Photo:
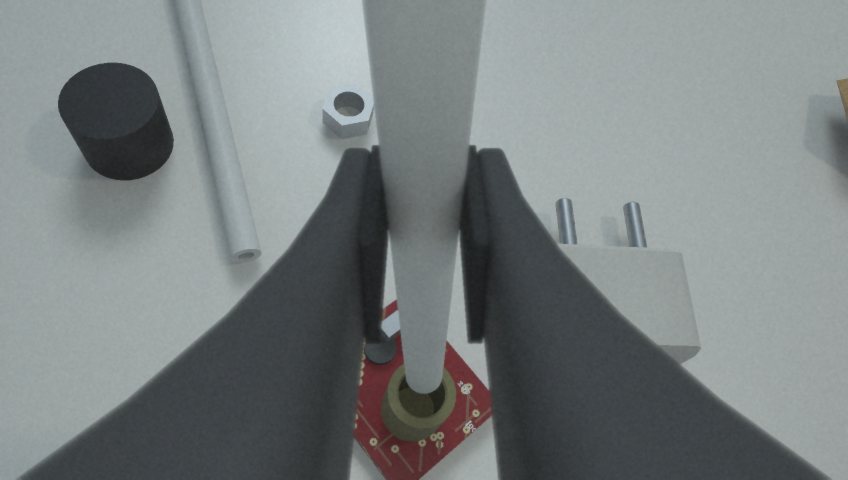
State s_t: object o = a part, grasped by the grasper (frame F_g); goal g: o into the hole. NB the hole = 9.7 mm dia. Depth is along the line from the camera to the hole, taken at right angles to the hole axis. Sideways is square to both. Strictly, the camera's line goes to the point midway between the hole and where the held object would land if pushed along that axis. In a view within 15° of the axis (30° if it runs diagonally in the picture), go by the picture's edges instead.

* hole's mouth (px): (422, 392)
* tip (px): (424, 375)
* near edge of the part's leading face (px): (414, 391)
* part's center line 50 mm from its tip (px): (424, 292)
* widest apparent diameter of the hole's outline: 48 px
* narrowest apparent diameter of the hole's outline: 46 px
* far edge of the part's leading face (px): (432, 359)
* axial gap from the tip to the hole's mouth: 2.9 mm
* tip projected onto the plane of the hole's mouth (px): (422, 378)
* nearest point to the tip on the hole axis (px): (424, 389)

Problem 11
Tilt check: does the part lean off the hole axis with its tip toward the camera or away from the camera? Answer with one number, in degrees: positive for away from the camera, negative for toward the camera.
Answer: +6

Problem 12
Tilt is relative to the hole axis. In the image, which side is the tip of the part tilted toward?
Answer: Right

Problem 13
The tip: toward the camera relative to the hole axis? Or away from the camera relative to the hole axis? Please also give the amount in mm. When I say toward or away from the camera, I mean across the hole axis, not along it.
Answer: away, 2.5 mm

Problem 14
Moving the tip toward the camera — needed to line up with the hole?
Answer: yes
